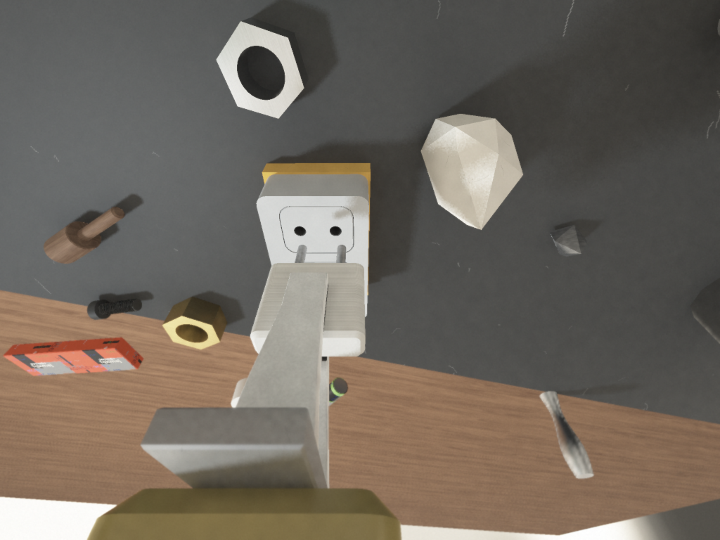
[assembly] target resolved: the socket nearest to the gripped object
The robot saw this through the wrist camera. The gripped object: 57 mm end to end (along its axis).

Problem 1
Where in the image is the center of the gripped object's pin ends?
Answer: (322,247)
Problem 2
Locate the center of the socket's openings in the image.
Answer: (317,231)
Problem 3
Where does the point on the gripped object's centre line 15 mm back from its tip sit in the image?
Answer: (319,268)
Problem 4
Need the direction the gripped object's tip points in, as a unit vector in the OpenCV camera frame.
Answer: [0.00, -0.68, 0.74]
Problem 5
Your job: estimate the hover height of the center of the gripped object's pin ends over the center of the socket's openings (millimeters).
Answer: 17.8 mm
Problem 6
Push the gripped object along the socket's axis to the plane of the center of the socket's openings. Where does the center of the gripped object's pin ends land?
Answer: (325,226)
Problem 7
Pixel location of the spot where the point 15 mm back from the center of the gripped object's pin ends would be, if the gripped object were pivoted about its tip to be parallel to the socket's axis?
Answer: (319,268)
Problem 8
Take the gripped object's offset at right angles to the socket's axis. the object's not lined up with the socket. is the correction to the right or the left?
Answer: to the left
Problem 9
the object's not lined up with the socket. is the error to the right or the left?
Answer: to the right
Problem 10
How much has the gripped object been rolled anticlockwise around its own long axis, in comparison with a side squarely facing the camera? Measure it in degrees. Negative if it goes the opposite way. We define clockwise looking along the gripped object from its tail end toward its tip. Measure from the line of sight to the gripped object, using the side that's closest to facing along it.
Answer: 11
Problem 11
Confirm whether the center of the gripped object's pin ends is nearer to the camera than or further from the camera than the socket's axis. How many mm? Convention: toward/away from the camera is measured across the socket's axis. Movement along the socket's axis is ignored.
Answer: nearer, 3.8 mm
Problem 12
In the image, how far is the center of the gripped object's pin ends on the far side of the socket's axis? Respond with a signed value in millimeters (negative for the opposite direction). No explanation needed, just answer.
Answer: -3.8
